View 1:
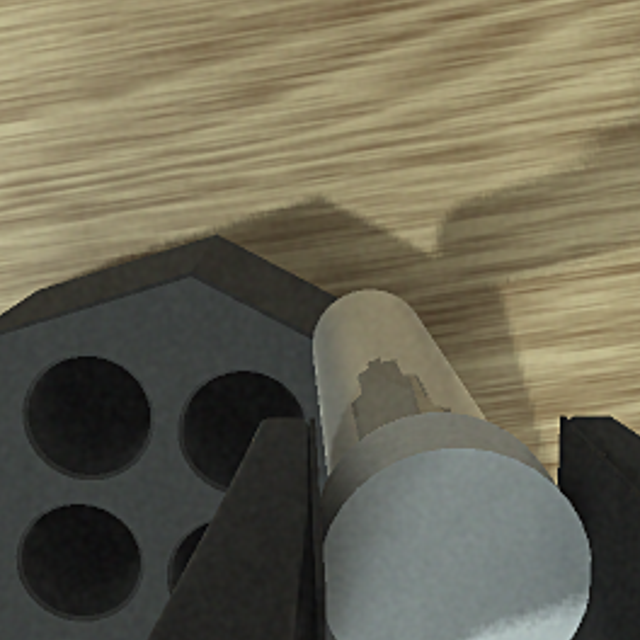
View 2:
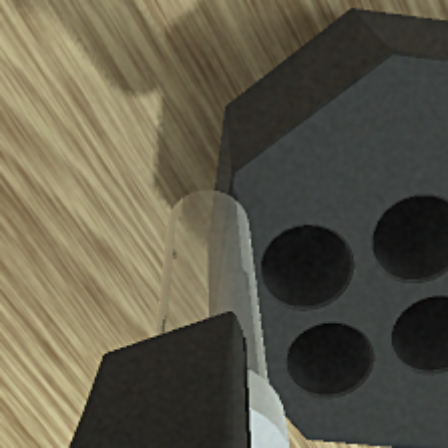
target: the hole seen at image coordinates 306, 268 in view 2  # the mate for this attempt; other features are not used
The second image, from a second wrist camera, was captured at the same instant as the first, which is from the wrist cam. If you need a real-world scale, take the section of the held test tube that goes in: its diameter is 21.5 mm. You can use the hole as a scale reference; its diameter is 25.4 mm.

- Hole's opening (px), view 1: (244, 432)
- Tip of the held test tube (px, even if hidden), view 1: (368, 344)
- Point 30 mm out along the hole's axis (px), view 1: (235, 484)
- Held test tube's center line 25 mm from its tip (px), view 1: (380, 376)
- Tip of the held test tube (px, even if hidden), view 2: (207, 227)
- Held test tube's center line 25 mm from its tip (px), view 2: (208, 267)
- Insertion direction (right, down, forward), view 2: [-0.02, -0.49, 0.87]
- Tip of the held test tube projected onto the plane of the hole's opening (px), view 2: (207, 216)
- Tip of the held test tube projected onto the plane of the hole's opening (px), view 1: (366, 336)
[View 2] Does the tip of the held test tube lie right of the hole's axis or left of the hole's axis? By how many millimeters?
25 mm left
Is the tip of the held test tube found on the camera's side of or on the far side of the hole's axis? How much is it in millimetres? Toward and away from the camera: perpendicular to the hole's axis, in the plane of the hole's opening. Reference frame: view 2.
20 mm to the camera's side
